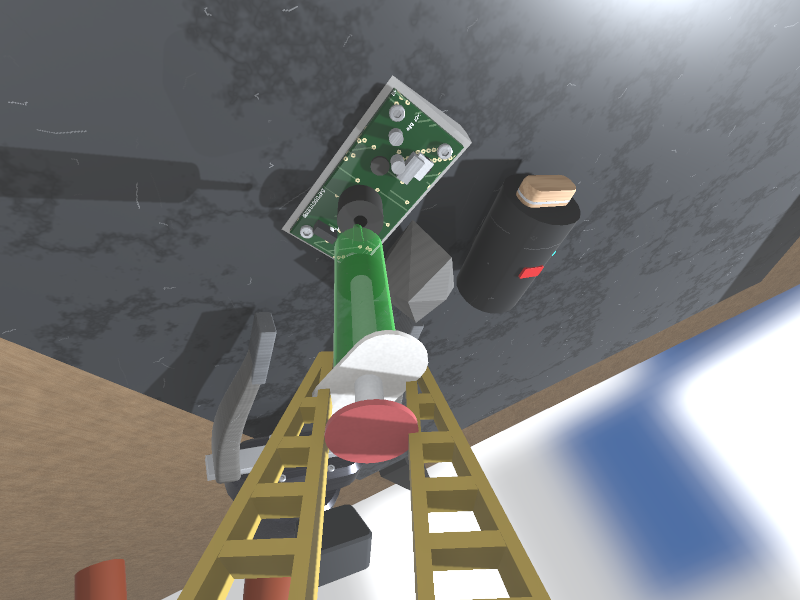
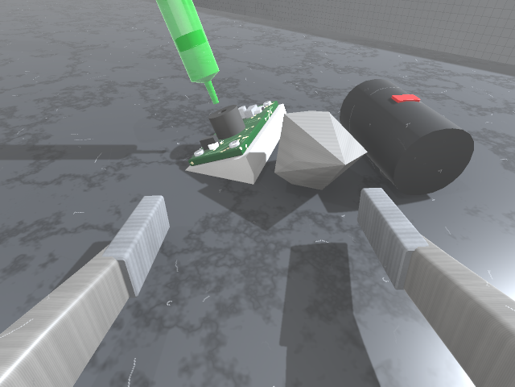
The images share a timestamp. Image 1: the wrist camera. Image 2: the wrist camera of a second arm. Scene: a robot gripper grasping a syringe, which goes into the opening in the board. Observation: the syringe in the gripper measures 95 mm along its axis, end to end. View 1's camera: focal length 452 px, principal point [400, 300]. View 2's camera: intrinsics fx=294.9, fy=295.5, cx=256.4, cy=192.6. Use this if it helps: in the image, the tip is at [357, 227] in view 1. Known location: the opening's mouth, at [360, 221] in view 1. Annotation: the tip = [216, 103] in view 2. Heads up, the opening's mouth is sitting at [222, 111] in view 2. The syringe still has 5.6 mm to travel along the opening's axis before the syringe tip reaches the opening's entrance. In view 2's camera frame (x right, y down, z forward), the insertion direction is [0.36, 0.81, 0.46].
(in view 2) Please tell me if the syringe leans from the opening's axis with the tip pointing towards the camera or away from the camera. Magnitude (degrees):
3° towards
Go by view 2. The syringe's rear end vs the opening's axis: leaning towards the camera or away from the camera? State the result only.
away
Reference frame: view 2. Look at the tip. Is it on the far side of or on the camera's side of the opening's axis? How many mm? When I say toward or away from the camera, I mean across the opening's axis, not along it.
0.4 mm to the far side
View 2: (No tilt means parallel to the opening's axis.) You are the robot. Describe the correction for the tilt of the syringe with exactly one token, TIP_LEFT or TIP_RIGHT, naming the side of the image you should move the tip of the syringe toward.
TIP_RIGHT
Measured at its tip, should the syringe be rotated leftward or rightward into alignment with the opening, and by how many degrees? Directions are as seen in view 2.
Rightward, 2°
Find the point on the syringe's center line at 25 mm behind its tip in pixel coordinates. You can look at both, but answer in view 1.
[359, 262]
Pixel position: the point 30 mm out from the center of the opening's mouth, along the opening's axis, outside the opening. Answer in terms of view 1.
[360, 265]
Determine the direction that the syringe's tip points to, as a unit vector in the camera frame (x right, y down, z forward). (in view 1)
[-0.11, -0.60, 0.79]
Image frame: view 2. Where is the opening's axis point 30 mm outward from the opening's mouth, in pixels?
[199, 59]
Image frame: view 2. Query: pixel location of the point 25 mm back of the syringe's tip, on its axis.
[198, 59]
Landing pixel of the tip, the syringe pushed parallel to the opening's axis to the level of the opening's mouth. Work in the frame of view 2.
[220, 112]
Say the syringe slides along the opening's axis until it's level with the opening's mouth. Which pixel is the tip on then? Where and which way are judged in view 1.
[357, 220]
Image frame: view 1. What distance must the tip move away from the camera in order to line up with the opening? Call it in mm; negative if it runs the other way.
+0.5
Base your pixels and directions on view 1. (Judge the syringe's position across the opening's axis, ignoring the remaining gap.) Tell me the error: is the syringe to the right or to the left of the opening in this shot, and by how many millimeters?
To the left, 1.2 millimeters
